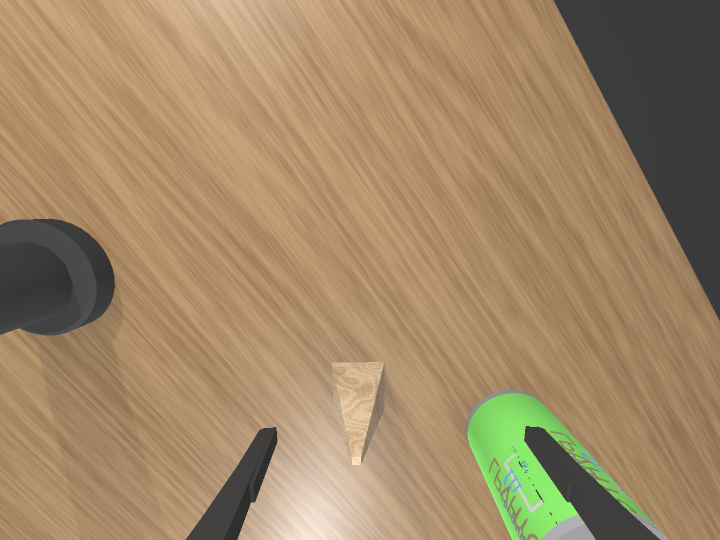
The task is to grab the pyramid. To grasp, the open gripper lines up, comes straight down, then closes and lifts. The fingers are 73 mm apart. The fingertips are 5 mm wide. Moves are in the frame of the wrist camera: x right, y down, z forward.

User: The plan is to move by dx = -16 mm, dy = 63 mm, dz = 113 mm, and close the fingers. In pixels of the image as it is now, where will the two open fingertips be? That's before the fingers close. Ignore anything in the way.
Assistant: (300, 436) and (408, 435)

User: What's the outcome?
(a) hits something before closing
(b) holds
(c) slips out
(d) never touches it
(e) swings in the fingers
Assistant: b

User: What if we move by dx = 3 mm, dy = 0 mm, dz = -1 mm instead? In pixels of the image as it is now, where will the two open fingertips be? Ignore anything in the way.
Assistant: (285, 436) and (535, 434)

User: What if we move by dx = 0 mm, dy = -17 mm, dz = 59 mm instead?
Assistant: (310, 334) and (458, 333)
